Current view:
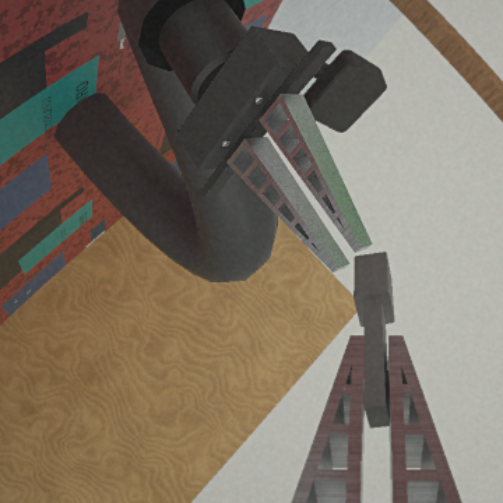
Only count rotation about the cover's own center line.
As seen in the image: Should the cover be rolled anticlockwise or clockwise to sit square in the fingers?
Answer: Clockwise
